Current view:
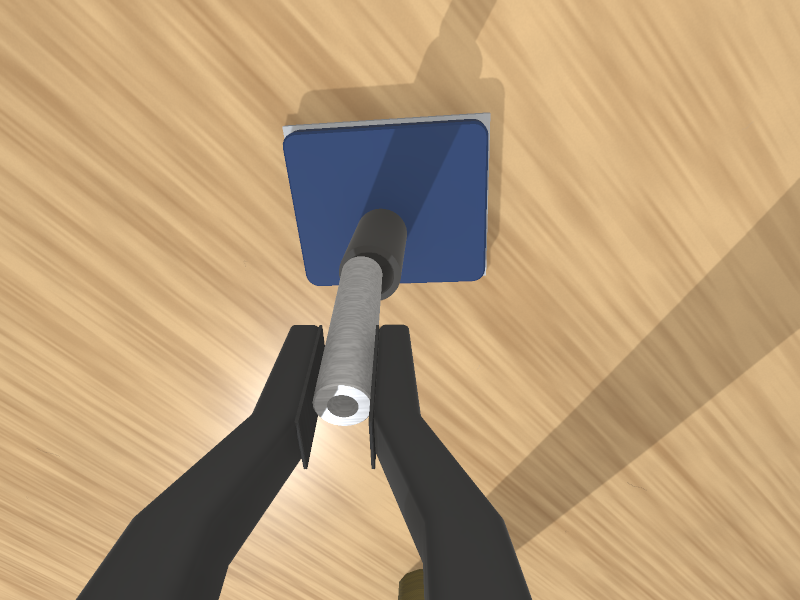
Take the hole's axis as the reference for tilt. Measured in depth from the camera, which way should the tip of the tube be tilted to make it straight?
Away from the camera
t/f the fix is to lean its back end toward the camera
true
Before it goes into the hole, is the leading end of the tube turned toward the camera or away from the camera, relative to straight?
toward
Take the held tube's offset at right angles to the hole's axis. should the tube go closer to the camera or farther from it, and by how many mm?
farther from the camera, 2.3 mm
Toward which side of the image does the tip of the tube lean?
Left
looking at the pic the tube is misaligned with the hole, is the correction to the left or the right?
to the right
